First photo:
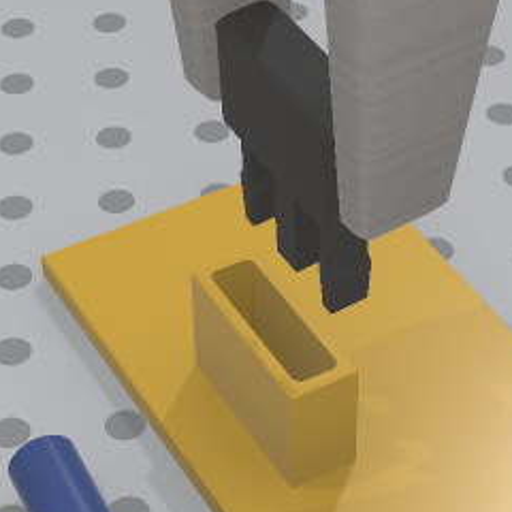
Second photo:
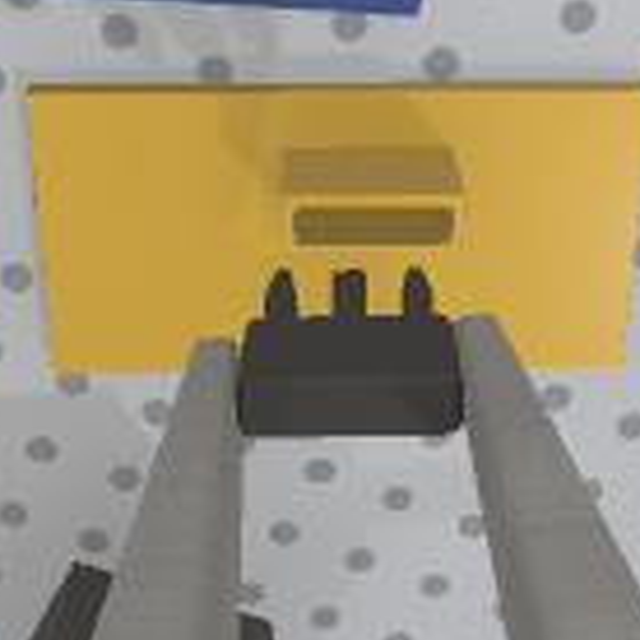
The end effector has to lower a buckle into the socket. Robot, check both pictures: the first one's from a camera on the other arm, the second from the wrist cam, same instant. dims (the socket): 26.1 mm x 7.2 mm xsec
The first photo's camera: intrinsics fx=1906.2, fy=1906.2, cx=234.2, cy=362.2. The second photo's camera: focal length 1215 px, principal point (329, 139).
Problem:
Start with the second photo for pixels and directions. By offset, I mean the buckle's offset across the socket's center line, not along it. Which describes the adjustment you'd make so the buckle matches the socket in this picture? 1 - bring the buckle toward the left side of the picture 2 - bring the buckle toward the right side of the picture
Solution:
2

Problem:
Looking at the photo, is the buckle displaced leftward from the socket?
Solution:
Yes

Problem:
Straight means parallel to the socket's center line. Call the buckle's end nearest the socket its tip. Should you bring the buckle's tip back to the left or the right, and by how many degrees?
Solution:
The left, 2°

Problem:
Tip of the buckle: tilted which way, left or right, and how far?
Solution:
2° to the right

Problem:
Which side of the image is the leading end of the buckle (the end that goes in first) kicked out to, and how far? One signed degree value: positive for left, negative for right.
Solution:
-2°

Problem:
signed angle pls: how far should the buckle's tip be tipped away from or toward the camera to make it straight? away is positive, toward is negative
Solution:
-4°

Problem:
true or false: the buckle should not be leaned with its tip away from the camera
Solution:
true

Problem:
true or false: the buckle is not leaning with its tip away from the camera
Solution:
false

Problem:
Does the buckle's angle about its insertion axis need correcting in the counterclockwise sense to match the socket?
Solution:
No.

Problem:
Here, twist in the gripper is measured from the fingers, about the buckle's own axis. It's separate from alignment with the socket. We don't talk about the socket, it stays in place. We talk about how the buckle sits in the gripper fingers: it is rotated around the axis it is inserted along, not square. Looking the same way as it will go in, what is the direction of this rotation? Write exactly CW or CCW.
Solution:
CW

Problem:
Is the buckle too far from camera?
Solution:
Yes
